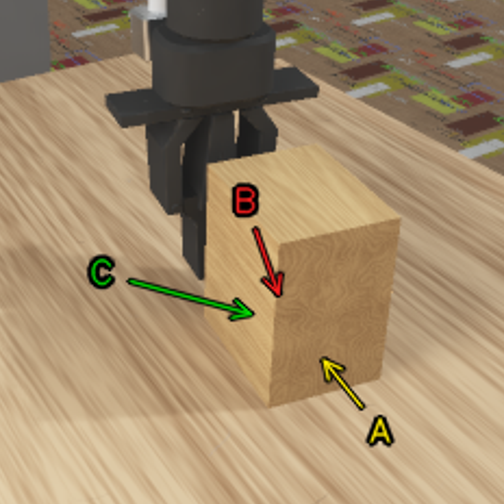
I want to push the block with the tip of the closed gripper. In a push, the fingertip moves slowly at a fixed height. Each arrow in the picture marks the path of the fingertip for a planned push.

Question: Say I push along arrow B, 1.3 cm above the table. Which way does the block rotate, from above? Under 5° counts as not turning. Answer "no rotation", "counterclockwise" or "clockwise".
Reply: no rotation

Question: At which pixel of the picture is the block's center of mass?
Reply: (293, 271)
